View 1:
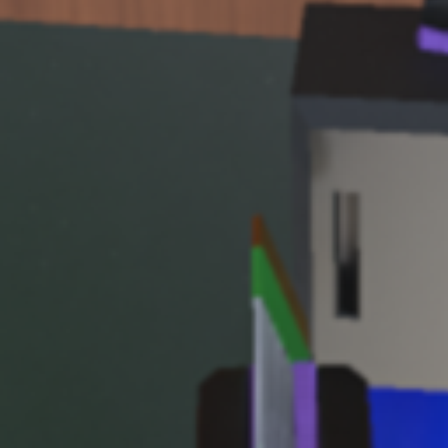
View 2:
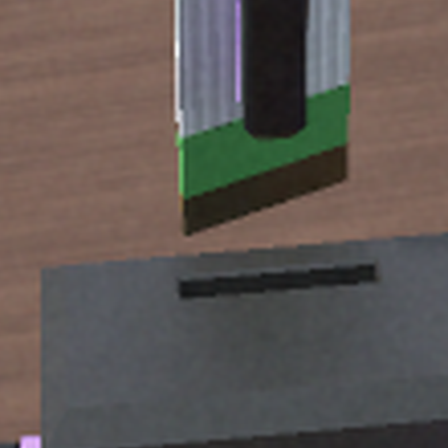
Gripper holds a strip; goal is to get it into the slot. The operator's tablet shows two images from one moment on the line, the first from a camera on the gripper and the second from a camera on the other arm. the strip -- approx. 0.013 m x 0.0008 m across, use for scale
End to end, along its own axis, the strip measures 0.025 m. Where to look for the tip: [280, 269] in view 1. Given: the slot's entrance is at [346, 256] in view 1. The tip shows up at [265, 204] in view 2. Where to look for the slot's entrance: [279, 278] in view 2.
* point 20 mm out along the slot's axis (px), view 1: [328, 434]
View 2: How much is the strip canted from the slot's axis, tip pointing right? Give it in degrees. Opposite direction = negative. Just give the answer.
-1
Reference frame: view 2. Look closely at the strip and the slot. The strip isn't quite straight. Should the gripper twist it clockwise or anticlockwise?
clockwise
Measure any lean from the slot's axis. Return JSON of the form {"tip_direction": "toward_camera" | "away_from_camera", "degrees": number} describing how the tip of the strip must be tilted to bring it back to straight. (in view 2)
{"tip_direction": "toward_camera", "degrees": 7}
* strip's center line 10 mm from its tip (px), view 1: [282, 354]
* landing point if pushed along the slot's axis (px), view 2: [265, 221]
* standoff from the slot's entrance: 1.6 mm
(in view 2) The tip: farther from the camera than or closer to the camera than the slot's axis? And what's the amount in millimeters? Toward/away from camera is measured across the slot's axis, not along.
5.8 mm farther
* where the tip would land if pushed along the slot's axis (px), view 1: [282, 257]
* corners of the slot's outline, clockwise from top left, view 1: [335, 194], [355, 195], [356, 317], [337, 316]
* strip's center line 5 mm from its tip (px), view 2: [265, 156]
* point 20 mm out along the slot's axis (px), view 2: [273, 52]
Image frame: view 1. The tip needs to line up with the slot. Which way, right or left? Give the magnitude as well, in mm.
5.7 mm right
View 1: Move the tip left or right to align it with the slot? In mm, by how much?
5.7 mm right
